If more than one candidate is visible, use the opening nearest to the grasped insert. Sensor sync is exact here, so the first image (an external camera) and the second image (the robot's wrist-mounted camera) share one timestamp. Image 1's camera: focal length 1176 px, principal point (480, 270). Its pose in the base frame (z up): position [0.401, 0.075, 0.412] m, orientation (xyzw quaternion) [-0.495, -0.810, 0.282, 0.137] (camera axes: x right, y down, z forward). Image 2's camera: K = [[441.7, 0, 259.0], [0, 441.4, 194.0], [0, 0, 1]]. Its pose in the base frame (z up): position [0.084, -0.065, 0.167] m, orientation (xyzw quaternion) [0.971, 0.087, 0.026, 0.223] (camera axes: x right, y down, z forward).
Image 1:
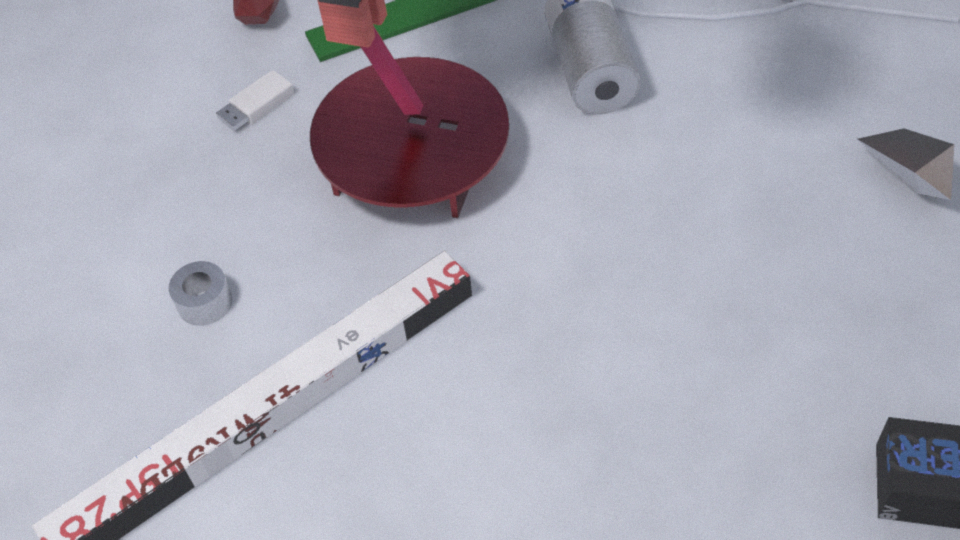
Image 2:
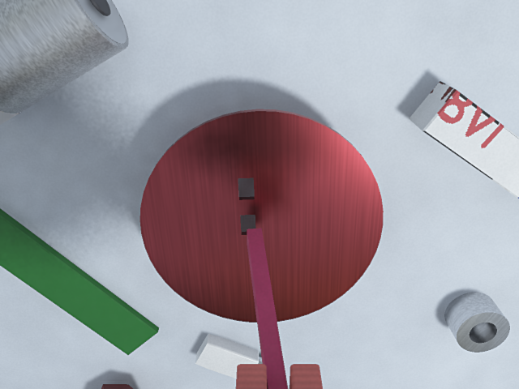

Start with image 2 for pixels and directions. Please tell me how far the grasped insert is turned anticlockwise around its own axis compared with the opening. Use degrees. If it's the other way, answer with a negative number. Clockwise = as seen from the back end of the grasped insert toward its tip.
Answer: -2.0
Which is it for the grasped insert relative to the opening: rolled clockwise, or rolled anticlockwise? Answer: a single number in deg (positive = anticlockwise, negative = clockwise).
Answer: -2.0
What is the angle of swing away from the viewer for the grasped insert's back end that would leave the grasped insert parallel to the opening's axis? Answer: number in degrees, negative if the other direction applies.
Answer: -17.3
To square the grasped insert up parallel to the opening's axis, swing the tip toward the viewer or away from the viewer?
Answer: away
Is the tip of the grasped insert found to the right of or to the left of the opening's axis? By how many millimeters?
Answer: 2.2 mm right
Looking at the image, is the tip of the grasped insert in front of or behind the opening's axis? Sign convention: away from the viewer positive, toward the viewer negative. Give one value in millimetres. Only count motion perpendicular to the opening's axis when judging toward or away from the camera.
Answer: -0.2
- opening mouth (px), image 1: (417, 119)
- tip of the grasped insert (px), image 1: (413, 109)
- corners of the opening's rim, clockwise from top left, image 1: (410, 113), (427, 116), (424, 125), (406, 122)
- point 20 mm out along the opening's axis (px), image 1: (412, 87)
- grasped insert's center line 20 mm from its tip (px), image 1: (394, 80)
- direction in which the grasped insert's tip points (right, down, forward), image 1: [0.37, 0.54, 0.75]
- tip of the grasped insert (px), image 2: (254, 236)
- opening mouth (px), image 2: (248, 224)
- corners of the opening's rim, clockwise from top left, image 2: (240, 215), (255, 214), (256, 234), (241, 235)
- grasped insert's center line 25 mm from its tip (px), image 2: (262, 295)
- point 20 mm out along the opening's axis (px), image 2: (247, 254)
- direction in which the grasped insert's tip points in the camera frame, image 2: [-0.12, -0.68, 0.72]
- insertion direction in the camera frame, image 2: [-0.01, -0.44, 0.90]
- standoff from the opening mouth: 8.5 mm
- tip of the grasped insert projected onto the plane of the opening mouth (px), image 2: (254, 224)
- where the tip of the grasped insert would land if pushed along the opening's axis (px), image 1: (415, 122)
